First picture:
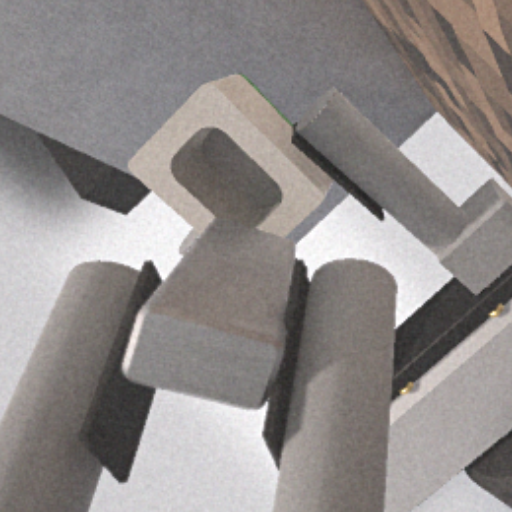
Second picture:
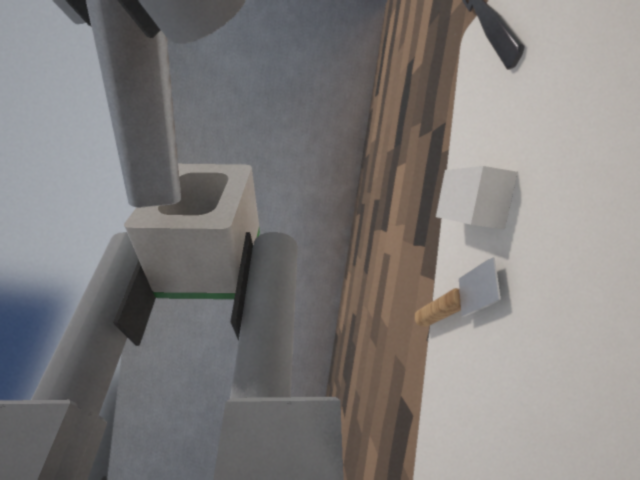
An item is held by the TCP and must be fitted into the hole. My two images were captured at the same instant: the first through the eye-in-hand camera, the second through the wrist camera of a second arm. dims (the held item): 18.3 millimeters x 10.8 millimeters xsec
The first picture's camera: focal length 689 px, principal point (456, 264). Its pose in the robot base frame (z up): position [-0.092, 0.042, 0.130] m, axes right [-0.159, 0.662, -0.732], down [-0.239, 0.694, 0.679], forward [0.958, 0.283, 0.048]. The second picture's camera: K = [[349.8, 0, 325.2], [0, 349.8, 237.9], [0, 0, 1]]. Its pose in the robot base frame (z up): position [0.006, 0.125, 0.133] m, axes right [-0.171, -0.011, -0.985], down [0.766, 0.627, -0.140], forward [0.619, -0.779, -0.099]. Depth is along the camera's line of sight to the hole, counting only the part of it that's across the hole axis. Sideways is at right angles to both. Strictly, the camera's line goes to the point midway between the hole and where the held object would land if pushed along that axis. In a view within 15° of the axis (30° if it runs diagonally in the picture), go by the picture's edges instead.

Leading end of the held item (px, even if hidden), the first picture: (248, 251)
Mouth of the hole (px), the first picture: (227, 181)
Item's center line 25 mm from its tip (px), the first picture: (235, 283)
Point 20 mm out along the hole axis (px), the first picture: (198, 205)
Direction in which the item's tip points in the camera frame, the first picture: [-0.19, -0.24, 0.95]
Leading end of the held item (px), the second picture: (152, 185)
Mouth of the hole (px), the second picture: (195, 191)
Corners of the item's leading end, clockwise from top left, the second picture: (127, 168), (167, 166), (178, 203), (133, 208)
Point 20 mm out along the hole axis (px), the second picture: (178, 122)
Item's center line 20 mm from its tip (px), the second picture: (139, 101)
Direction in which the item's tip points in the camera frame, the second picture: [-0.19, 0.74, 0.64]
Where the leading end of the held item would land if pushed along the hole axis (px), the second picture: (163, 219)
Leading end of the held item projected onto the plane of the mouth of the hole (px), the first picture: (259, 237)
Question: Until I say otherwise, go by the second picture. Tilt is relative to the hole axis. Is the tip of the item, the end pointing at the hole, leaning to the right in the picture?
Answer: No
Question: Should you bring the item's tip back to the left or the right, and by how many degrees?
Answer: The right, 8°
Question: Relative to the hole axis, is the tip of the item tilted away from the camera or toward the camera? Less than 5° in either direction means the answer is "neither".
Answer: Away
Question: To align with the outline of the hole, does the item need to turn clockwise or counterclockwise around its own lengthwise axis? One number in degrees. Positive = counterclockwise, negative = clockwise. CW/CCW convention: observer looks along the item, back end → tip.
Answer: -26
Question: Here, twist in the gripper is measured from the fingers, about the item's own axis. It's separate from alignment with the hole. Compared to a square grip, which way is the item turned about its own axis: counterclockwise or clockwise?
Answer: Clockwise
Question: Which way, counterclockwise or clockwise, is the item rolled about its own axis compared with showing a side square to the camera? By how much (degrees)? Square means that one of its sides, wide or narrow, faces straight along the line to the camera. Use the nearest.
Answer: 2° counterclockwise
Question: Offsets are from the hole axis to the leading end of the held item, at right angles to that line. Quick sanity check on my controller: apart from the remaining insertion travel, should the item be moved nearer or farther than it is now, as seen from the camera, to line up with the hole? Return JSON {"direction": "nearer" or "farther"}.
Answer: {"direction": "farther"}
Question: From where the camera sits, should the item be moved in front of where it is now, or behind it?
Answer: behind
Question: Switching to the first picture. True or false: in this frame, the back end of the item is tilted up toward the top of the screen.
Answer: True
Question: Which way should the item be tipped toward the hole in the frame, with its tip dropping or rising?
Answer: rising
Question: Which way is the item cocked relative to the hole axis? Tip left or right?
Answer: Left
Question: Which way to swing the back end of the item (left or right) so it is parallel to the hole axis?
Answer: Left
